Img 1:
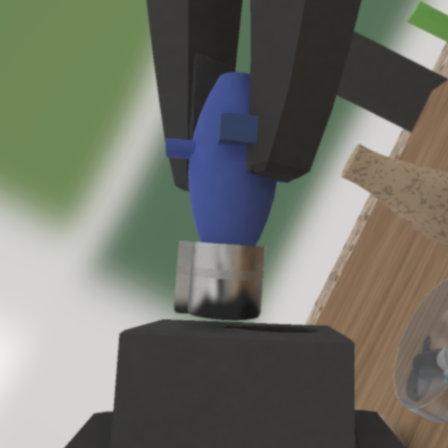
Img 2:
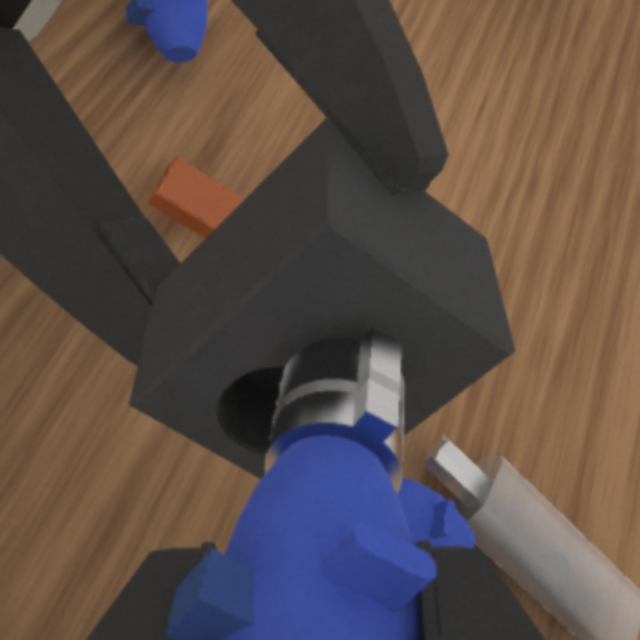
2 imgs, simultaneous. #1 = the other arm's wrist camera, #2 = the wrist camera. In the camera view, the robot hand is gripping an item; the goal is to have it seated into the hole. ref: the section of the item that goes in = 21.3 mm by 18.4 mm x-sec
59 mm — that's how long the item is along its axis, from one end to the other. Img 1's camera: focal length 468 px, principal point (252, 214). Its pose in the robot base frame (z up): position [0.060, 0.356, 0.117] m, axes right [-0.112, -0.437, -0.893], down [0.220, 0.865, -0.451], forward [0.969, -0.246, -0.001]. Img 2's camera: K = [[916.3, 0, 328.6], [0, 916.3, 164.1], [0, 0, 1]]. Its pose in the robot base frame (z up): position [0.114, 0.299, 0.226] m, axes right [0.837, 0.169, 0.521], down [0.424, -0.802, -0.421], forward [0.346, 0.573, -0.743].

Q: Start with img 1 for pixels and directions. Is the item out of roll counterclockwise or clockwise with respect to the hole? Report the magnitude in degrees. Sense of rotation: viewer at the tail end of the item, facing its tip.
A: counterclockwise, 10.4°
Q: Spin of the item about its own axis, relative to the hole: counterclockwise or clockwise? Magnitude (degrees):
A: counterclockwise, 10.4°
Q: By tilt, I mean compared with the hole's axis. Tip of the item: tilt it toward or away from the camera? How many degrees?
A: Toward, 6.2°
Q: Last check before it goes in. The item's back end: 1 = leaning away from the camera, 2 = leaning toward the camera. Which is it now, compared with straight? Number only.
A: 2
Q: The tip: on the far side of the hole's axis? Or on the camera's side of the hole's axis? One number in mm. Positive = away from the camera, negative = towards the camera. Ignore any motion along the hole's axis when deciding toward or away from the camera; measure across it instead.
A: +1.7
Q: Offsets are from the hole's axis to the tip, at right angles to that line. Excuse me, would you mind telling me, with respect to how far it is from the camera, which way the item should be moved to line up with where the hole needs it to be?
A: Nearer the camera
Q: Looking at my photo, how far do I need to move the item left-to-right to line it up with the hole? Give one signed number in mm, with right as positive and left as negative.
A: +13.5 mm
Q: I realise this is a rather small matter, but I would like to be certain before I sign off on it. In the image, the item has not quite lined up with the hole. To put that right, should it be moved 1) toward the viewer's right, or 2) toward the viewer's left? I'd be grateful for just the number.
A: 1
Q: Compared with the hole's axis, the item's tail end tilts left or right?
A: right
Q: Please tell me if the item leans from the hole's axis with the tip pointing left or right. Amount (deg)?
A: left, 1.8°
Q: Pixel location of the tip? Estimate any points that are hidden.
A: (223, 313)
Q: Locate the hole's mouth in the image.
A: (278, 328)
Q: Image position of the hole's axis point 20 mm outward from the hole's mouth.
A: (280, 246)
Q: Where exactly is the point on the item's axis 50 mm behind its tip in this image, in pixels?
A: (237, 113)
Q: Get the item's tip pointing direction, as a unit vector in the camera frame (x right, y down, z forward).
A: [-0.07, 1.00, -0.05]
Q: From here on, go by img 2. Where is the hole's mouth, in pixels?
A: (280, 413)
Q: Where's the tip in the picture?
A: (343, 383)
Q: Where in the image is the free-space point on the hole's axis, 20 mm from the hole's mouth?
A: (274, 522)
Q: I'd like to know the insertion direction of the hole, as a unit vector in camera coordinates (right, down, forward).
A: [-0.01, -0.53, 0.85]
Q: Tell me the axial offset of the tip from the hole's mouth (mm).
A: 3.0 mm
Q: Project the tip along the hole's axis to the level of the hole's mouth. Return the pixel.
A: (343, 369)
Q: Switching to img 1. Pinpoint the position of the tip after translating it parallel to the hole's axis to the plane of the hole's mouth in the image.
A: (223, 326)
